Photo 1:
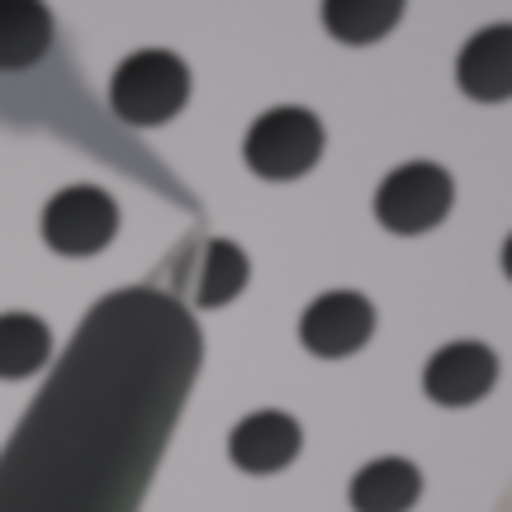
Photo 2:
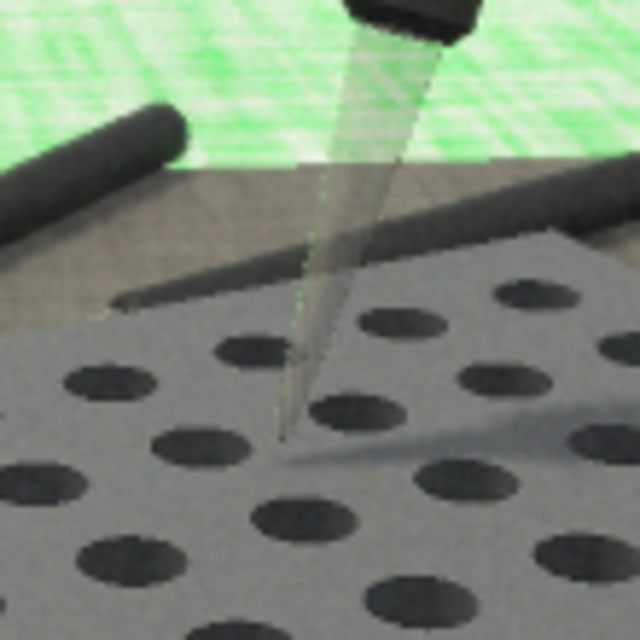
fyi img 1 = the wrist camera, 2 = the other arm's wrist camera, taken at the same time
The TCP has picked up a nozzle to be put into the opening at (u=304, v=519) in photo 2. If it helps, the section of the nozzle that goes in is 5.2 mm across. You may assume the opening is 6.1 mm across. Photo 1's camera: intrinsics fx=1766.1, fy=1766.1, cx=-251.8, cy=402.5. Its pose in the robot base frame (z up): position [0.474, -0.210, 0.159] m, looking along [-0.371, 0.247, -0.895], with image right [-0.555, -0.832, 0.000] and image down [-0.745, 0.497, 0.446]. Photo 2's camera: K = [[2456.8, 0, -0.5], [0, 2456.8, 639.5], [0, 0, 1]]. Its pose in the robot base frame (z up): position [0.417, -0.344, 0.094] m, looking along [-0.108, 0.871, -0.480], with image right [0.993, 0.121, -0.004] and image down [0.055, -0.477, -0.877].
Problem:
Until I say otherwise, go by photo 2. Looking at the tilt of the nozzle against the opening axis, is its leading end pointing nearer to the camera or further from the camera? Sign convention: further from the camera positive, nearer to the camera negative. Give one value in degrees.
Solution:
-18

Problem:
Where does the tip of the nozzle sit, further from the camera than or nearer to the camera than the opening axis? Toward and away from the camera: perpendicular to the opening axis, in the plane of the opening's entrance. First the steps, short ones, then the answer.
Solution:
Photo 2: leading end at (280, 440), opening at (304, 519)
Photo 1: leading end at (204, 222), opening at (284, 144)
Let g be the gap along the axis, d the offset away from photo 2's camera, and s the offset to the right in photo 2
s ≈ -1.6 mm
In photo 2 it looks 4.5 mm out along the axis: 0.9 g + 0.43 d = 4.5
In photo 1 it looks -7.8 mm across the axis (right is positive): -0.98 d + 0.18 s = -7.8
Solving: g = 1.3 mm, d = 7.7 mm
Final answer: further
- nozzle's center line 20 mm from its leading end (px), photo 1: (154, 317)
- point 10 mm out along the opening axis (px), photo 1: (324, 190)
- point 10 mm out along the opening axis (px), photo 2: (314, 352)
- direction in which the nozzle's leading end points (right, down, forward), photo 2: [-0.26, 0.94, 0.21]
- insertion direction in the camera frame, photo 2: [0.00, 0.88, 0.48]
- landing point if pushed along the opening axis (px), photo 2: (279, 461)
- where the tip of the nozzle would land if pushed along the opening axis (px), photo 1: (200, 215)
